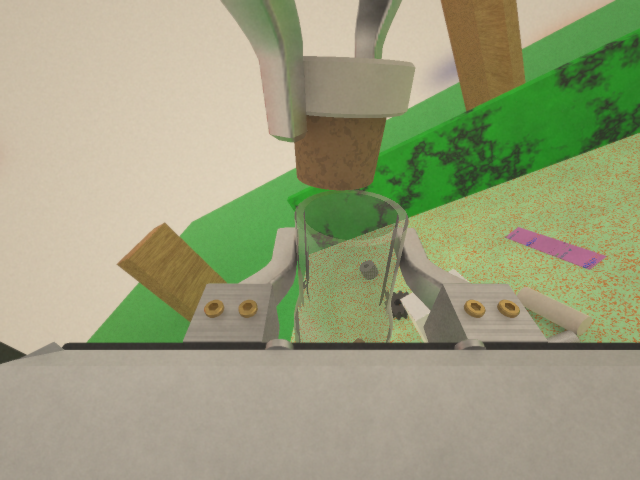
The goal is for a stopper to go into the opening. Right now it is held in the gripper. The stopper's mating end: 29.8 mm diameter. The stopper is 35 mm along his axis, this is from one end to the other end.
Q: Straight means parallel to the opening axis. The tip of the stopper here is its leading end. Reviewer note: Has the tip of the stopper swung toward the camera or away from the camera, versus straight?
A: The tip has swung 4° toward the camera.

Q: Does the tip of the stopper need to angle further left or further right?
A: Further right

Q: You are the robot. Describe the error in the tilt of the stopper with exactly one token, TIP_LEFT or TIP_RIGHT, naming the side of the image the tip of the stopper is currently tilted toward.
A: TIP_LEFT

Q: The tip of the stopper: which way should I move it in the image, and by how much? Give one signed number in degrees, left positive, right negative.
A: -2°

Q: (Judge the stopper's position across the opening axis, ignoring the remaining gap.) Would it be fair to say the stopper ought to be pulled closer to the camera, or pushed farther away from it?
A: pulled

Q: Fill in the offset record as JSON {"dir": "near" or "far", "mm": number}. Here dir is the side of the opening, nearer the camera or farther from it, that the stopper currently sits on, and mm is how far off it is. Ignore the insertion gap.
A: {"dir": "far", "mm": 17.0}

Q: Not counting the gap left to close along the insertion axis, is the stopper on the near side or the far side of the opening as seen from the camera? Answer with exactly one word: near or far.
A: far

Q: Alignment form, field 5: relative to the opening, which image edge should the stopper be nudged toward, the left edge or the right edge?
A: Right edge

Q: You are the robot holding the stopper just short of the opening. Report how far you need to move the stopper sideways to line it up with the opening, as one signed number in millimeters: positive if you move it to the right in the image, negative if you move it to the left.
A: +5.9 mm

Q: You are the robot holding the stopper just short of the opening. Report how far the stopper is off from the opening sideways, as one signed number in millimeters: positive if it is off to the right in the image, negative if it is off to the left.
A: -5.9 mm
